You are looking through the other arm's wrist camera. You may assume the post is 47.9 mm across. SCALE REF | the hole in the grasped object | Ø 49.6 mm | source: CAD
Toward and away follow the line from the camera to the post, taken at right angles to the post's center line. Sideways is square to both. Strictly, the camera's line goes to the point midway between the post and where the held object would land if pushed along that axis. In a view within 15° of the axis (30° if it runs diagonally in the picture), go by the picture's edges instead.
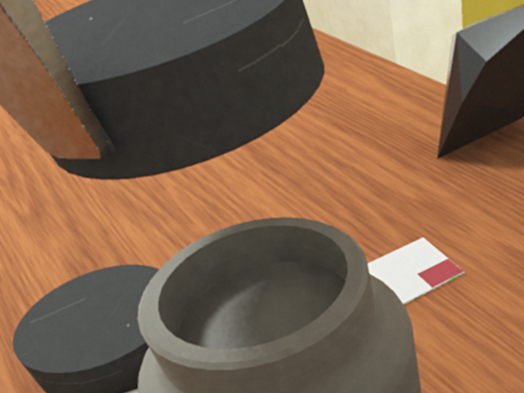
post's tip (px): (254, 280)
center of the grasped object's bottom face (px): (192, 102)
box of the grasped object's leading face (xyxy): [54, 42, 324, 180]
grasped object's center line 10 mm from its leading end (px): (167, 52)
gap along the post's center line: 33 mm
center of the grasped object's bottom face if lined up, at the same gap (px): (204, 141)
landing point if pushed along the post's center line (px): (240, 235)
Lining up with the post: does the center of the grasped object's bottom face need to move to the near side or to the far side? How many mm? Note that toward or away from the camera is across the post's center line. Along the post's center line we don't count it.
18 mm to the near side
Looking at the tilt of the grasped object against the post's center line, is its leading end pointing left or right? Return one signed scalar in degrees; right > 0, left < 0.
7
